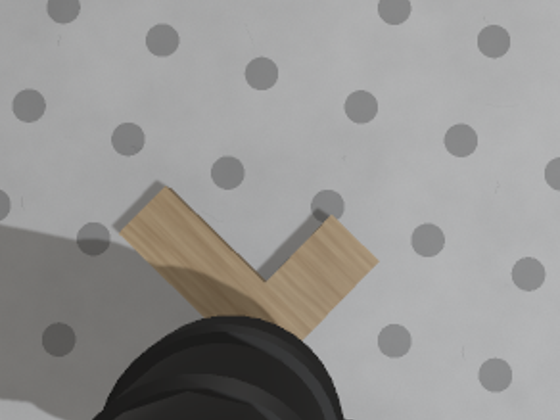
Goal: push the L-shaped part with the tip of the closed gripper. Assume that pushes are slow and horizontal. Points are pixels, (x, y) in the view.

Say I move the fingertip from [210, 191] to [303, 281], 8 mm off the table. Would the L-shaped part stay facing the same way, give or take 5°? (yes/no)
no
